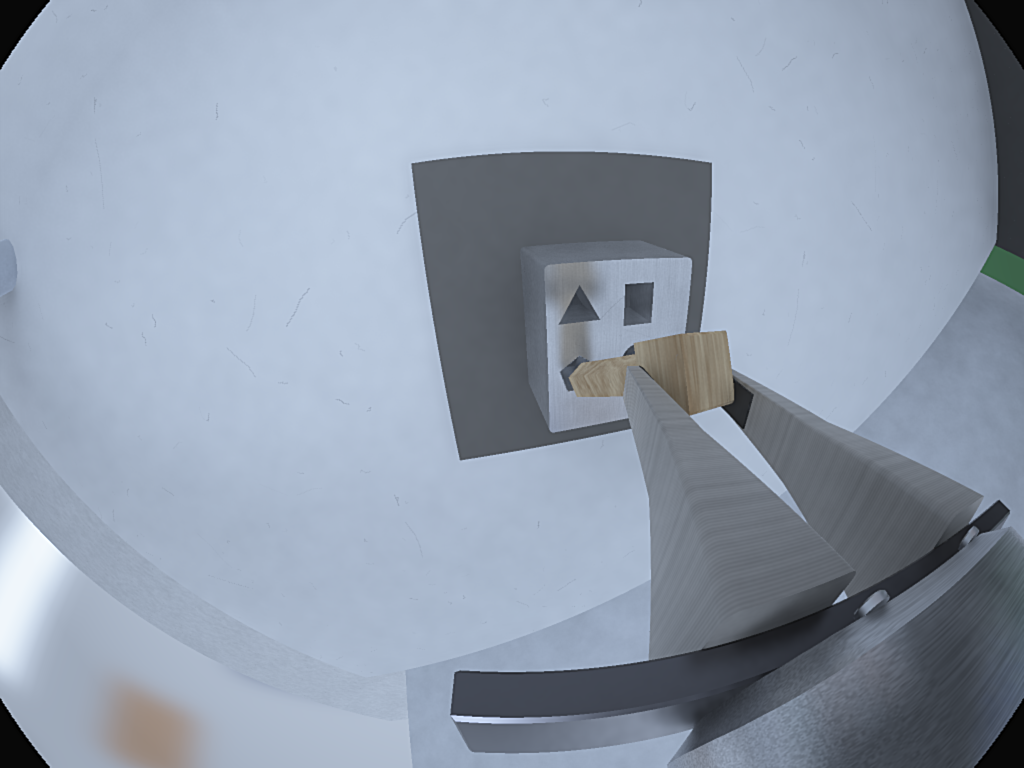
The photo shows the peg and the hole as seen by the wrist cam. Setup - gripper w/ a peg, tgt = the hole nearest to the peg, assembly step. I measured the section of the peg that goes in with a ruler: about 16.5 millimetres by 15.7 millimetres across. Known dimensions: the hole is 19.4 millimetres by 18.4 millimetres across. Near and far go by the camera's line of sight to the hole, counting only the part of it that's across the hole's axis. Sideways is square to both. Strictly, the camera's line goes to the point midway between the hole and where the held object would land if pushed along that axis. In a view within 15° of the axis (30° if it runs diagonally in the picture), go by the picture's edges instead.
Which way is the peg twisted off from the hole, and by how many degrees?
Clockwise, 4.8°
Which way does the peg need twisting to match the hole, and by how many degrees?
Counterclockwise, 4.8°
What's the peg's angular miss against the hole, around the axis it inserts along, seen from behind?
4.8 degrees clockwise
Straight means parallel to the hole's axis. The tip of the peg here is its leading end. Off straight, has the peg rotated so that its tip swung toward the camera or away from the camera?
Away from the camera
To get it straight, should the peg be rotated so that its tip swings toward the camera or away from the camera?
Toward the camera
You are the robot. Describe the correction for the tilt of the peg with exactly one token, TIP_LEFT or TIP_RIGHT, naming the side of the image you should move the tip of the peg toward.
TIP_RIGHT
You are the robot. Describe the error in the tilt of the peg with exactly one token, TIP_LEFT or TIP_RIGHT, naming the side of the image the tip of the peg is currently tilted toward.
TIP_LEFT
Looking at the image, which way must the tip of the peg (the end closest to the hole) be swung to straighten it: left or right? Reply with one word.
right
